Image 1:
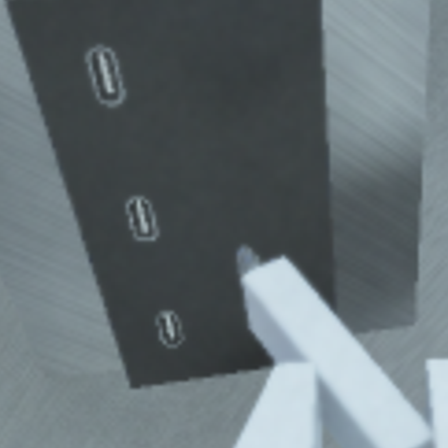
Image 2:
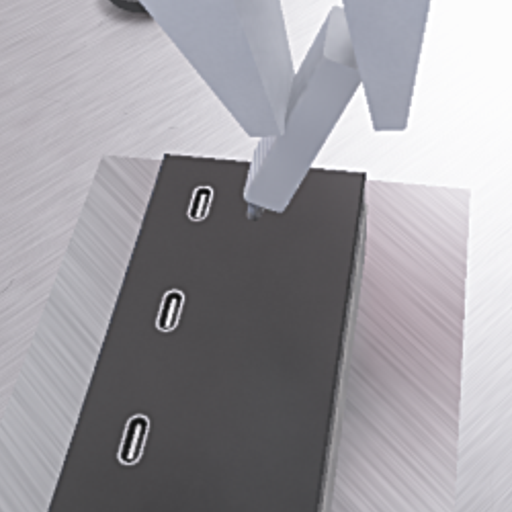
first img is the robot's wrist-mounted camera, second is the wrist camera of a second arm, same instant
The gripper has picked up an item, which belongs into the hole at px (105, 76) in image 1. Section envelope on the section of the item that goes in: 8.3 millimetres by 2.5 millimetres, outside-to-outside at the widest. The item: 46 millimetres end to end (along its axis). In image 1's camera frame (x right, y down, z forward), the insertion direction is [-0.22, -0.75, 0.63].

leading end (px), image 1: (245, 265)
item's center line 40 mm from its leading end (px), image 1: (386, 440)
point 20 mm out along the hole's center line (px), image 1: (107, 152)
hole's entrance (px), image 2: (200, 203)
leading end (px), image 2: (255, 203)
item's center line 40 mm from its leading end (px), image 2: (335, 64)
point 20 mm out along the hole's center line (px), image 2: (192, 137)
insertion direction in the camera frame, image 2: [-0.05, 0.69, 0.72]
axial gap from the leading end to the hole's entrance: 25 mm
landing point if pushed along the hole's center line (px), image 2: (261, 285)
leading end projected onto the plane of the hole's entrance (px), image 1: (229, 171)
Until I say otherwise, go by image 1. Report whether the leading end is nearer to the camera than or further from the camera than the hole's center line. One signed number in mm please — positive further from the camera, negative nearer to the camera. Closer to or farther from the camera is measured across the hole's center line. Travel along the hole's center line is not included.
+19
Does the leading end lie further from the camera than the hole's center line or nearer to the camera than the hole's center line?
further
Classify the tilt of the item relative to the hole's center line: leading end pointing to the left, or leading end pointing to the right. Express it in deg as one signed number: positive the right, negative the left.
-22
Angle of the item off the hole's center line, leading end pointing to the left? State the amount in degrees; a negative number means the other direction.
+22
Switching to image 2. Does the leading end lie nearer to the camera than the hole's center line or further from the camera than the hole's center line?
nearer
